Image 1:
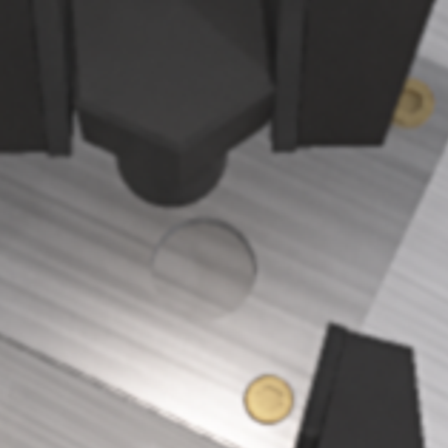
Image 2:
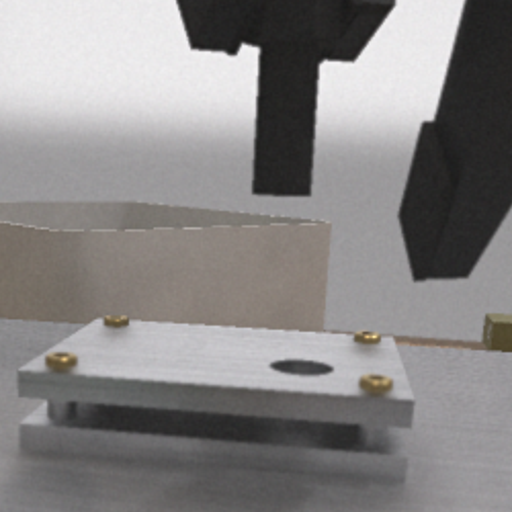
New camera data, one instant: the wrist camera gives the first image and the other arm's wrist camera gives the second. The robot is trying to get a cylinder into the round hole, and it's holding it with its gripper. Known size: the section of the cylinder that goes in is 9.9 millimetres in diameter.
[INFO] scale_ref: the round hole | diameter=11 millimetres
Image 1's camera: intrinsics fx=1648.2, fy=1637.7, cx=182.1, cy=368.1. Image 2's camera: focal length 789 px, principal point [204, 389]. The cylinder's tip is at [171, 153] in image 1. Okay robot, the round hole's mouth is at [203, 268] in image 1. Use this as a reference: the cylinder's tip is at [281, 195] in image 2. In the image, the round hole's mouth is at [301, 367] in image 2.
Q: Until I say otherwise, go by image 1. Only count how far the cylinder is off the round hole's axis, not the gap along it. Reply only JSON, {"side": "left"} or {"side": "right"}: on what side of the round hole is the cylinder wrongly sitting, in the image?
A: {"side": "left"}
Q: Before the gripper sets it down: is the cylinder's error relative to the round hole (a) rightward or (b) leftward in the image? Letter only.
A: b
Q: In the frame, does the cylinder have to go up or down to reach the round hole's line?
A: It has to go down in the frame.
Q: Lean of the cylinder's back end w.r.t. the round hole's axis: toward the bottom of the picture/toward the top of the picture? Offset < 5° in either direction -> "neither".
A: neither
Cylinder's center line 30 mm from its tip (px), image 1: [170, 57]
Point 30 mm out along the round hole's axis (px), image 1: [209, 216]
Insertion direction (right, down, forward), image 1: [0.00, 0.09, 1.00]
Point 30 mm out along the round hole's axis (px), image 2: [314, 186]
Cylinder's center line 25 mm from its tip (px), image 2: [290, 32]
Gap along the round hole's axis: 28.2 mm
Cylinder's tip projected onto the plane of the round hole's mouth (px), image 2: [271, 359]
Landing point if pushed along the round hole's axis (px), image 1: [172, 212]
